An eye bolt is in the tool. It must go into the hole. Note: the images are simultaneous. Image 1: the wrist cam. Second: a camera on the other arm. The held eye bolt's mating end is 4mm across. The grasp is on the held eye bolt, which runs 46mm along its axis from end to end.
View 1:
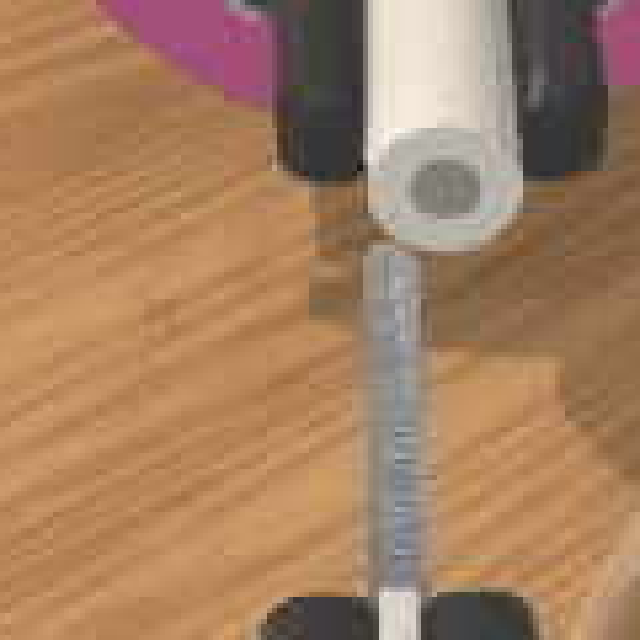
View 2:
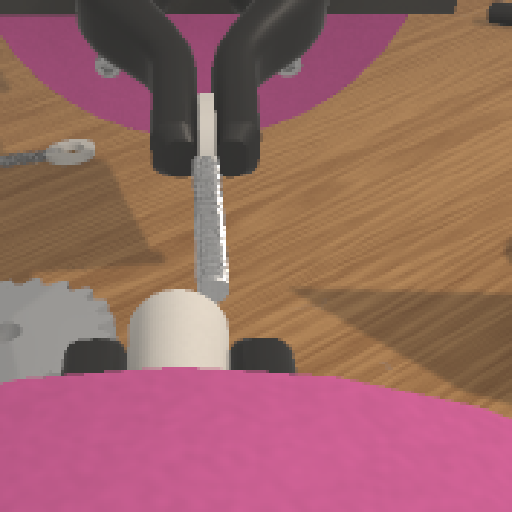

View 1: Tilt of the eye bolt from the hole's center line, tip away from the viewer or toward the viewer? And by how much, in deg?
0°

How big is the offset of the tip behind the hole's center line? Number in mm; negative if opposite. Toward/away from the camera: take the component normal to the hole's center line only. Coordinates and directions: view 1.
-0.3

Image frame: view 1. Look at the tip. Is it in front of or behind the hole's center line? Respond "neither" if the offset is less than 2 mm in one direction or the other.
neither
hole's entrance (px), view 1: (445, 191)
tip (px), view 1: (390, 265)
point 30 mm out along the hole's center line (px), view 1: (462, 509)
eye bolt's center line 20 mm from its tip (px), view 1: (395, 483)
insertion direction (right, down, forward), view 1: [-0.05, -0.83, 0.56]
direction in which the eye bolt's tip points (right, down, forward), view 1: [-0.05, -0.83, 0.56]
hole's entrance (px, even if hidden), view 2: (178, 331)
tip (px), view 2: (212, 290)
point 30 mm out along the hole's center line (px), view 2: (177, 200)
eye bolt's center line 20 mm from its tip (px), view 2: (208, 207)
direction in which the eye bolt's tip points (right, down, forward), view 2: [0.01, 0.64, -0.77]
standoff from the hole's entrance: 7.8 mm
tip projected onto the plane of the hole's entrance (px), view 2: (214, 329)
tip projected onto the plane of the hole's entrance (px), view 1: (387, 190)

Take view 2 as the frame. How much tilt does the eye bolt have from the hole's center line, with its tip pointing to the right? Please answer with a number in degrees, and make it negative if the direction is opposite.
0
